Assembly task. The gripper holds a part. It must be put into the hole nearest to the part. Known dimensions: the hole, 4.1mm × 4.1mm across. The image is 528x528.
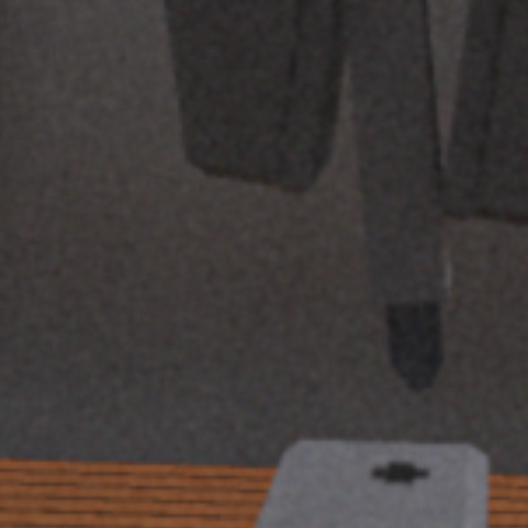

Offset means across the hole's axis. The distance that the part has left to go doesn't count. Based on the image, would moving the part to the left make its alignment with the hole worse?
No
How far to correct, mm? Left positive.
1.5 mm
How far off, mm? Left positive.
-1.5 mm
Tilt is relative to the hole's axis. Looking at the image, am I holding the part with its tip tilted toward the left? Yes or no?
No
